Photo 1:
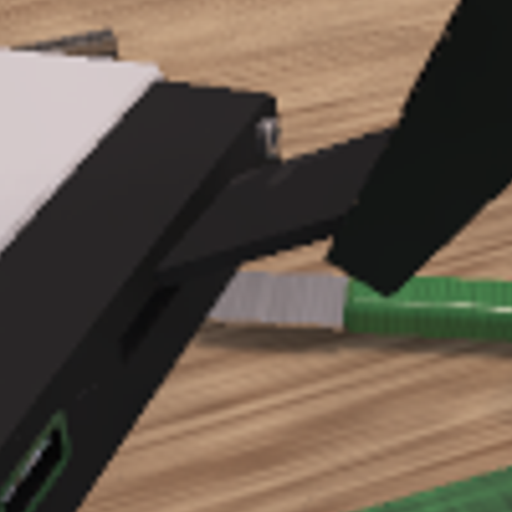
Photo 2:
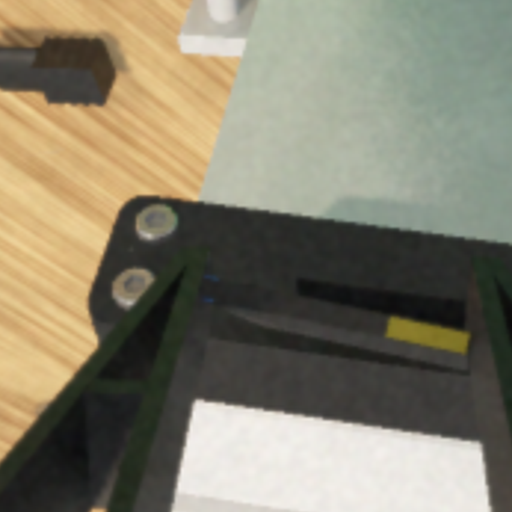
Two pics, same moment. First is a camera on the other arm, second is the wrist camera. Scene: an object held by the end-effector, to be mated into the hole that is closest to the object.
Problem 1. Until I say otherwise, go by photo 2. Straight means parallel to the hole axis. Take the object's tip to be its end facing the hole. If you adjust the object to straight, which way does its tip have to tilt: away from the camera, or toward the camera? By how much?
Toward the camera, 27 degrees
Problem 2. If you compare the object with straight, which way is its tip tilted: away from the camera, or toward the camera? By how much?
Away from the camera, 27 degrees
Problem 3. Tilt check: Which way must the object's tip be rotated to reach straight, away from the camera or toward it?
The tip must be rotated 27° toward the camera.
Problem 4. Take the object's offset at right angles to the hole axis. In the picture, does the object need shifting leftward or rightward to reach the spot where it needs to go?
It needs shifting rightward.
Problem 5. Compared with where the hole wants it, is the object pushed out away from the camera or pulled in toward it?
Pulled in
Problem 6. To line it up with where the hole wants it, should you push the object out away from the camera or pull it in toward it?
Push out
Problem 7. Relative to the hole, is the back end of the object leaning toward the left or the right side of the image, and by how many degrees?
Toward the left side, 5 degrees
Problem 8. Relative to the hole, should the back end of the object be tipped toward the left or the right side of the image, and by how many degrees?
Toward the right side, 5 degrees
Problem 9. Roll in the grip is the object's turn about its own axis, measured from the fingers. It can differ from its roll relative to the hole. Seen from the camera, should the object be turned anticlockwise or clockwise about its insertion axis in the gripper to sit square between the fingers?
Anticlockwise
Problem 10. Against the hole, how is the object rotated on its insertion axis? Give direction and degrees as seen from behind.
Clockwise 5°
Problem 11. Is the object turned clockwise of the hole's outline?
Yes.
